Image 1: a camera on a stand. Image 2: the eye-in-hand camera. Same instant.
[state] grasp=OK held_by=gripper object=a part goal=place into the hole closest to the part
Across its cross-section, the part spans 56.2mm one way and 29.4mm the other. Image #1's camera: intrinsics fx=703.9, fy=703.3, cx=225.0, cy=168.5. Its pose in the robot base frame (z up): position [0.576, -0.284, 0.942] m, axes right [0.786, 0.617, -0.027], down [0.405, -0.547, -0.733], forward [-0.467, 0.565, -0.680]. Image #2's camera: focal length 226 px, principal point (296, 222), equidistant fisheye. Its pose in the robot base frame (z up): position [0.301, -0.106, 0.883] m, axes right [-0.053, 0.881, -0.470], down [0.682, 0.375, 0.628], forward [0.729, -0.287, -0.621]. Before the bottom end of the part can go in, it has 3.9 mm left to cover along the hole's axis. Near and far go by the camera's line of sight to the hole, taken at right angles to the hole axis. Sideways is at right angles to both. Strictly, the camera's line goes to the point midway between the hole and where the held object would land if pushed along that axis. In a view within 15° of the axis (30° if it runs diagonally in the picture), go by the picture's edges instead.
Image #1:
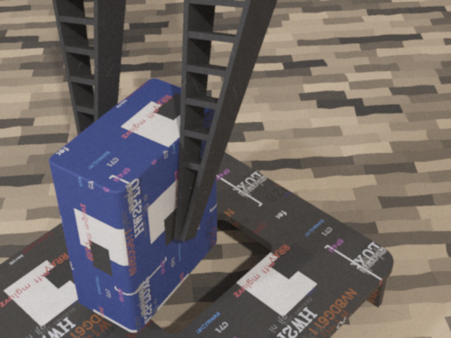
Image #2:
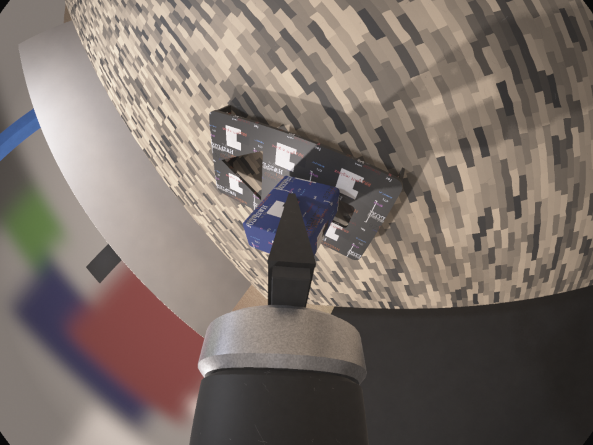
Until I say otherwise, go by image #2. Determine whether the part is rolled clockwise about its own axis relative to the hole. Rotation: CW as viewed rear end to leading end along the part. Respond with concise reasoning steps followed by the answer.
Across its leading end, its midline runs from (285, 187) to (338, 200)
Matched to the hole, that would run from (285, 182) to (337, 204)
So it's rolled about 11° anticlockwise
Answer: No

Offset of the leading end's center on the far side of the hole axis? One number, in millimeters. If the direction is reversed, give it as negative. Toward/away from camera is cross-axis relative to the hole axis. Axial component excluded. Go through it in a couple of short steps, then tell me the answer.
Image #2: leading end at (311, 193), hole at (324, 206)
Image #1: leading end at (150, 269), hole at (198, 268)
Let g be the gap along the axis, d the offset away from image #2's camera, and s the offset to the right in image #2
s ≈ -17.7 mm
In image #2 it looks -3.3 mm out along the axis: 0.7 g + 0.72 d + 0.04 s = -3.3
In image #1 it looks 1.4 mm out along the axis: 0.63 g - 0.69 d + 0.34 s = 1.4
Solving: g = 3.8 mm, d = -7.3 mm
Answer: -7.3

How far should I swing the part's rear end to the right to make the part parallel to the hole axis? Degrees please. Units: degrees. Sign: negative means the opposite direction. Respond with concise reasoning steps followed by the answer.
Leading end at (311, 193)
20 mm back along its center line: (302, 205)
If it were straight, that would be at (301, 205)
The difference has a component of 0.9 px to the right
At about 1.11 px/mm, that's 0.9 / 1.11 = 0.8 mm
Its rear end leans asin(0.8 / 20) = 2° that way, so its leading end points to the left
Answer: -2
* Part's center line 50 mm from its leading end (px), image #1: (141, 175)
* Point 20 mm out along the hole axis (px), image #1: (196, 235)
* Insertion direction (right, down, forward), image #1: [0.03, 0.73, 0.68]
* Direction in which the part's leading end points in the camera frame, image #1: [-0.01, 0.75, 0.66]
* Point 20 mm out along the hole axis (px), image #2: (315, 218)
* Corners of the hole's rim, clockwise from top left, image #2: (300, 182), (355, 207), (346, 229), (296, 205)
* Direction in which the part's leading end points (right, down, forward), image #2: [0.43, -0.65, 0.63]
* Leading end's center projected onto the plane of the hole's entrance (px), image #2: (312, 191)
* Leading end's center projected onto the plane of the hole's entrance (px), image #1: (151, 275)

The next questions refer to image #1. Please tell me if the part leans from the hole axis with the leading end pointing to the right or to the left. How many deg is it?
Left, 2°

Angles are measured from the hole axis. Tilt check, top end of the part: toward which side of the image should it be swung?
Left
